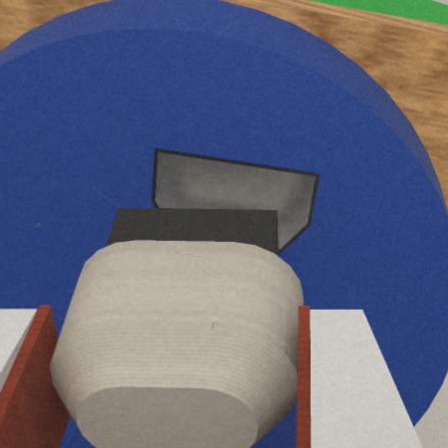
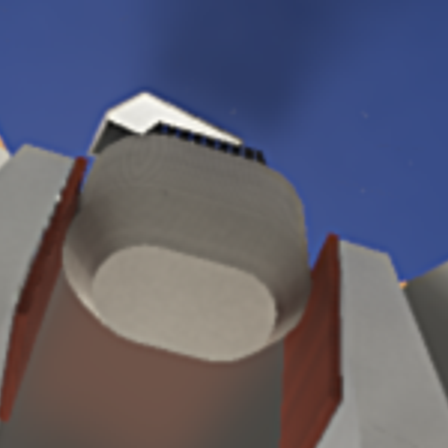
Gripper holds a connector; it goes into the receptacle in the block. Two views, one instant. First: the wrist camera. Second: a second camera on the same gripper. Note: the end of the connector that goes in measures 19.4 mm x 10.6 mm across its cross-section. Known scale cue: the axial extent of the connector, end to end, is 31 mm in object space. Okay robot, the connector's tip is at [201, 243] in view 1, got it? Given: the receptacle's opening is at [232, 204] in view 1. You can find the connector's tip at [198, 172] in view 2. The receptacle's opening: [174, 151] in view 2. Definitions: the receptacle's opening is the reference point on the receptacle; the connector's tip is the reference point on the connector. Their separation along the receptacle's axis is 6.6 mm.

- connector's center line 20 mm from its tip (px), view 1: [181, 351]
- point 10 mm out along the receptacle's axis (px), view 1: [227, 241]
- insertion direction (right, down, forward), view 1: [-0.01, -0.61, 0.79]
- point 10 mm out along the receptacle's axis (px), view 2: [163, 191]
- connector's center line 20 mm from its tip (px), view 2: [189, 249]
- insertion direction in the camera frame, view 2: [-0.01, -0.61, 0.79]
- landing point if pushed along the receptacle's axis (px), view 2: [204, 146]
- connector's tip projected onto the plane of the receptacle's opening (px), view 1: [206, 219]

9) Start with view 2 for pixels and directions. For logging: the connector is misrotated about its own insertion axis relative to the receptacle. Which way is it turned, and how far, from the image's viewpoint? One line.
counterclockwise 9 degrees

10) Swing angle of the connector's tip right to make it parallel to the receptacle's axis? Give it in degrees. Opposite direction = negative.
+2

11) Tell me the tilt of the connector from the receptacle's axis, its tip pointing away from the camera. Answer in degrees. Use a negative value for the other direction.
+8

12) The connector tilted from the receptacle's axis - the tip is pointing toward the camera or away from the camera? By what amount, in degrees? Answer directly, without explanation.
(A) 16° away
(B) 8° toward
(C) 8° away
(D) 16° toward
C

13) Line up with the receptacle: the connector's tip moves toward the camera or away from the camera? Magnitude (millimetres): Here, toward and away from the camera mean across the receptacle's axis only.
1.9 mm away

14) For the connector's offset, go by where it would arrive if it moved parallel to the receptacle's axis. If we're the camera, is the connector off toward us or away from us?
toward us
